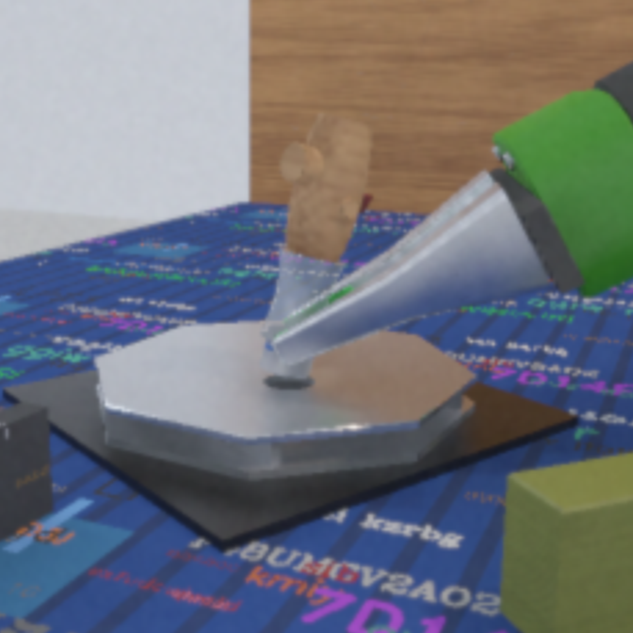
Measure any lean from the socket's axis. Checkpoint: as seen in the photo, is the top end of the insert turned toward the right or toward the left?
right
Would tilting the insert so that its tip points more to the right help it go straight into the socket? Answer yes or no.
yes
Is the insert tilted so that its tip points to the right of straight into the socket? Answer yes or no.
no
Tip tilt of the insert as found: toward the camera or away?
As found, the tip is tilted 6° toward the camera.
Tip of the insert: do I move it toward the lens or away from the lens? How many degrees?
Away from the lens, 6°
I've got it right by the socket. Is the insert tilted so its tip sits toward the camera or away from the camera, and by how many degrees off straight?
Tip toward the camera, 6°
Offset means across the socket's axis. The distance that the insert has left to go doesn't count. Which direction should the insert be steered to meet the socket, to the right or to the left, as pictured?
It should be steered to the right.
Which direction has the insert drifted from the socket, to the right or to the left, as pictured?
It has drifted to the left.
